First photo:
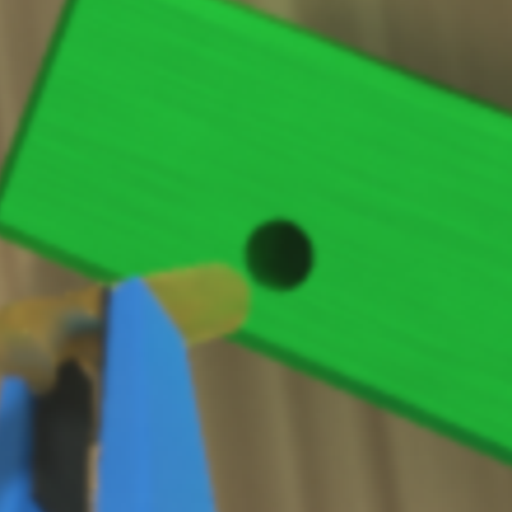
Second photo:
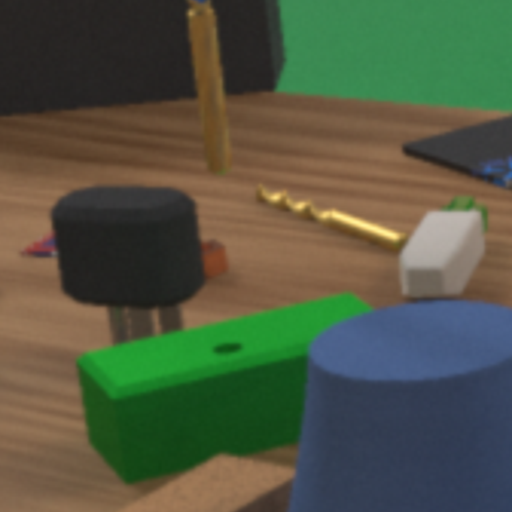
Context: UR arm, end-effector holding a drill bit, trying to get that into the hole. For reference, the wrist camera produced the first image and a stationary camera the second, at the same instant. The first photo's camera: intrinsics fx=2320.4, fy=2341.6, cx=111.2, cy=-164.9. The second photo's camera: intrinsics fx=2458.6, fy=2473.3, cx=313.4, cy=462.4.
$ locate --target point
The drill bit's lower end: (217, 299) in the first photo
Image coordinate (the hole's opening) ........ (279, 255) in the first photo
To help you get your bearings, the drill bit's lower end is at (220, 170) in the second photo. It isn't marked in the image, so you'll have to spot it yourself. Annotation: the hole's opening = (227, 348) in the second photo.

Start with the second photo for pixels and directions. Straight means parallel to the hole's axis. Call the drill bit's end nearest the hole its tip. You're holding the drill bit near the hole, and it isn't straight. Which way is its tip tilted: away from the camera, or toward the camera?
toward
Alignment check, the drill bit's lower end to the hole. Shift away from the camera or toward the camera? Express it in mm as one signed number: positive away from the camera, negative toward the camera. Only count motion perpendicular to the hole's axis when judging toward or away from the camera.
-1
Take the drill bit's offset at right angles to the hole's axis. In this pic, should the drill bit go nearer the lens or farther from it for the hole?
Nearer
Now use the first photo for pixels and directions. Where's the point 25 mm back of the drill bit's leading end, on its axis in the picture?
(138, 319)
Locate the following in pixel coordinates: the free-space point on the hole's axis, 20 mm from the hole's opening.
(230, 268)
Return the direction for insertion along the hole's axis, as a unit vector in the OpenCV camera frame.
[0.28, 0.12, 0.95]
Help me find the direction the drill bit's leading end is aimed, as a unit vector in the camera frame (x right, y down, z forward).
[0.26, 0.14, 0.96]
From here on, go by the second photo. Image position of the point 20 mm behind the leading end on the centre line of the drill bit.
(208, 77)
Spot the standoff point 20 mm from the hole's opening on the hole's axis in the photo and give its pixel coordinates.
(215, 260)
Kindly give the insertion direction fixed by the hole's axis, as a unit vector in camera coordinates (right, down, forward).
[0.11, 0.92, 0.38]
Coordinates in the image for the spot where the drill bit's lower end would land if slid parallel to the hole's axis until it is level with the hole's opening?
(242, 344)
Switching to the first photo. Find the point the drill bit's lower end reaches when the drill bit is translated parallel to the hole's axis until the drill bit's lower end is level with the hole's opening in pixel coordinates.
(315, 268)
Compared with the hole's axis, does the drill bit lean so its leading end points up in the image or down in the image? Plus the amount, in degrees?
1.1° down
